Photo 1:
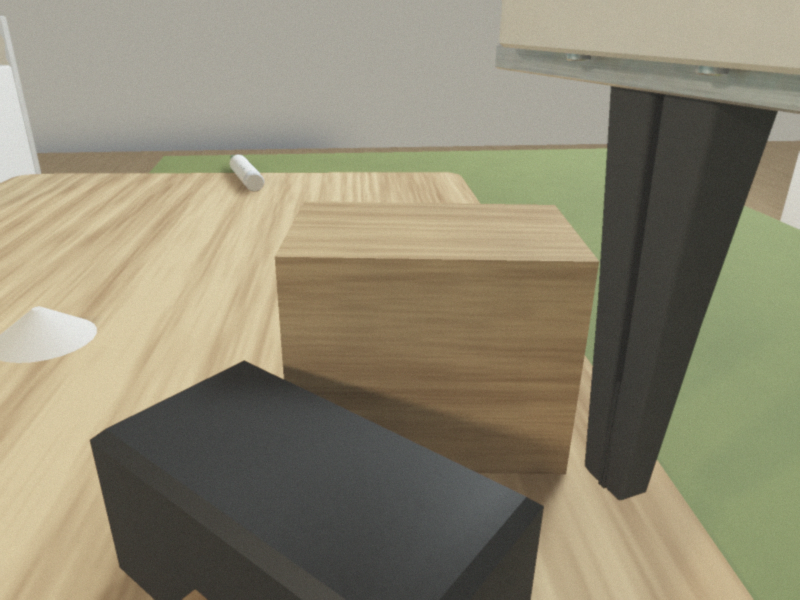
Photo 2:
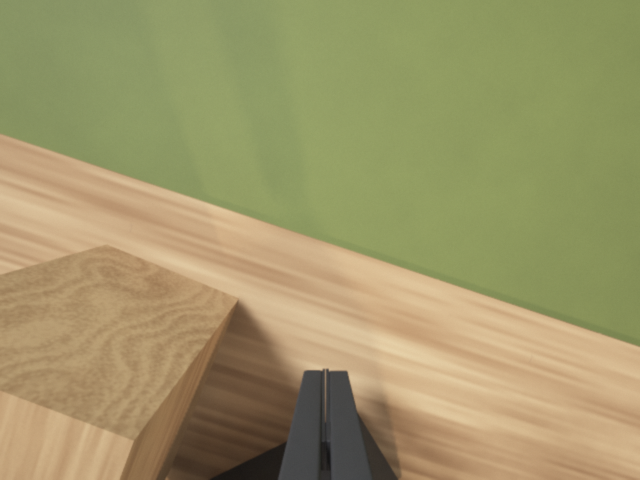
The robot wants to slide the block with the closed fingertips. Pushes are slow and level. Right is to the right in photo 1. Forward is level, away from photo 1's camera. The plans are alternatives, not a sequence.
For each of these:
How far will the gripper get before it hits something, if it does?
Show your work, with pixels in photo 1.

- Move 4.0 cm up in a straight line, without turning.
Path of the gripper's tip: (613, 482) to (640, 345)
Height above the table: 3.1 cm to 7.2 cm
Nothing is in the way.
Answer: All the way

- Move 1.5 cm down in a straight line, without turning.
Path of the gripper's tip: (613, 482) to (604, 527)
Height above the table: 3.1 cm to 1.6 cm
Nothing is in the way.
Answer: All the way

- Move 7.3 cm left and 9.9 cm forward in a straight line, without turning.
Path of the gripper's tip: (613, 482) to (355, 313)
Height above the table: 3.1 cm to 3.1 cm
After 3.7 cm, a finger hits the block at (520, 259).
Answer: About 3.7 cm

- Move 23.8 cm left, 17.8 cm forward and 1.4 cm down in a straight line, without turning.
Path of the gripper's tip: (613, 482) to (52, 267)
Height above the table: 3.1 cm to 1.8 cm
After 4.9 cm, a finger hits the block at (460, 259).
Answer: About 4.9 cm

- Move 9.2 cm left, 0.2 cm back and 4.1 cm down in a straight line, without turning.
Path of the gripper's tip: (613, 482) to (269, 599)
Height above the table: 3.1 cm to -1.0 cm
After 4.5 cm, a finger hits the mallet at (456, 464).
Answer: About 4.5 cm
